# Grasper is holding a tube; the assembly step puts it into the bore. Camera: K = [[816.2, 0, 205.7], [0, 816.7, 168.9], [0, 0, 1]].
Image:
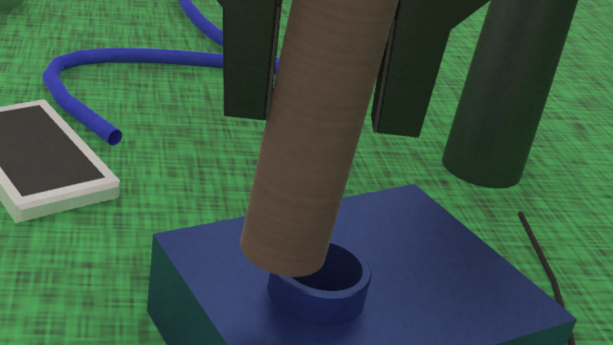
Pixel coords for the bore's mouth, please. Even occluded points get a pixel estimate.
[321, 264]
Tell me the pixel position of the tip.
[282, 249]
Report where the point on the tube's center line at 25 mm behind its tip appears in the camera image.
[305, 156]
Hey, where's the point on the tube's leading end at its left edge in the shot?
[240, 238]
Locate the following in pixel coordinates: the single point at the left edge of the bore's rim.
[281, 256]
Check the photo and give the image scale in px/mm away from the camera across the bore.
2.4
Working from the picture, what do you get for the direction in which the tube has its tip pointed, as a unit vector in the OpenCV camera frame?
[-0.15, 0.85, 0.50]
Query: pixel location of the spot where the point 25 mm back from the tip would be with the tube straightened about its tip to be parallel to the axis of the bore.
[299, 155]
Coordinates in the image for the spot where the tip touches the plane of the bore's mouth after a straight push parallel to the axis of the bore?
[276, 280]
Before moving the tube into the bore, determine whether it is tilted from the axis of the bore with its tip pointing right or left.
Left
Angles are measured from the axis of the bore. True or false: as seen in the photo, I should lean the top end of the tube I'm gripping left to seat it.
True
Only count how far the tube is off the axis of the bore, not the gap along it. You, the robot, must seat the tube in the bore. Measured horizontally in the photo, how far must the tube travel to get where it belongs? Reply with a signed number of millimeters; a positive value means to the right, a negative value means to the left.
+9.8 mm
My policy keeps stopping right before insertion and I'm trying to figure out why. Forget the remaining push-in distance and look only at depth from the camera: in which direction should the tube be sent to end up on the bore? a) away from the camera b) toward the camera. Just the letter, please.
a
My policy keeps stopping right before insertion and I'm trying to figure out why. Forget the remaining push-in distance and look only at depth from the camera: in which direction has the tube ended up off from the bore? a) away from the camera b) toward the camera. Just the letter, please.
b
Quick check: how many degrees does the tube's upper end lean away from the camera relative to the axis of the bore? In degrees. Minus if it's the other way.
1
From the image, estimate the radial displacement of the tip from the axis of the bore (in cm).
1.39
